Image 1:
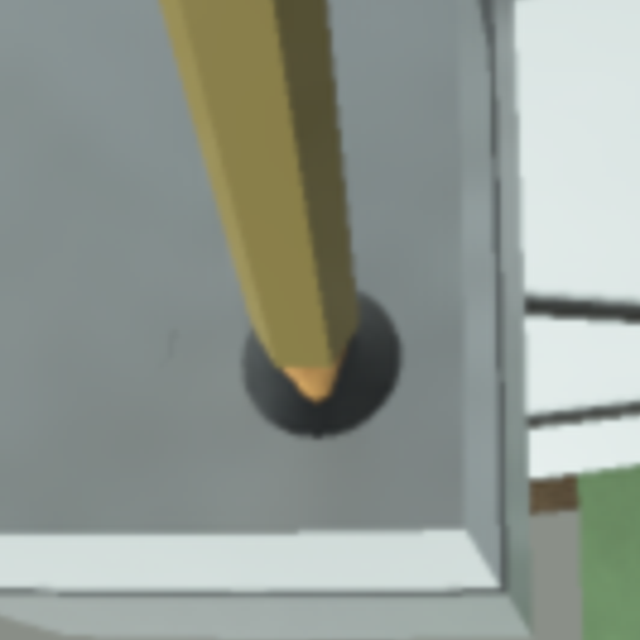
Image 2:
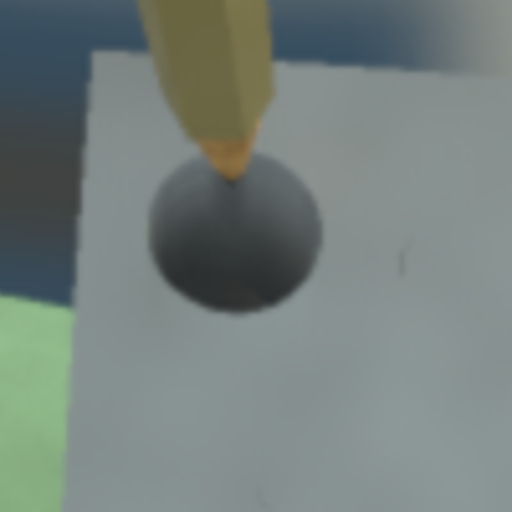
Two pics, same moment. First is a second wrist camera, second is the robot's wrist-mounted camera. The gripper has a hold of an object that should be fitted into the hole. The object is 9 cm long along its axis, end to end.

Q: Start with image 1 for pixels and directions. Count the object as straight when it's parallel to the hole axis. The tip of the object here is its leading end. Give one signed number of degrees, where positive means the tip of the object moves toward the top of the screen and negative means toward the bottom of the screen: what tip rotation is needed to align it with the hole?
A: 3

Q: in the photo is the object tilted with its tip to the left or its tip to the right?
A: left

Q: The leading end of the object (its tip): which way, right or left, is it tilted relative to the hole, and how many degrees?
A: Left, 8°

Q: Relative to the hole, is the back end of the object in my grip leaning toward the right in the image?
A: Yes

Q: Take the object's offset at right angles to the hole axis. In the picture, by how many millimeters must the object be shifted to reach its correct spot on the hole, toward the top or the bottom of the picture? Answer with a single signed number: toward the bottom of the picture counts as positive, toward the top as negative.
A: -3.9 mm

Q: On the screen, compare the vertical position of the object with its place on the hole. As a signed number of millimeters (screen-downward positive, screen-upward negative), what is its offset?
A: +3.9 mm

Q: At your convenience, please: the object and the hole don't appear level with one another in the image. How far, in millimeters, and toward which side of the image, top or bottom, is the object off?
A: Toward the bottom, 3.9 mm
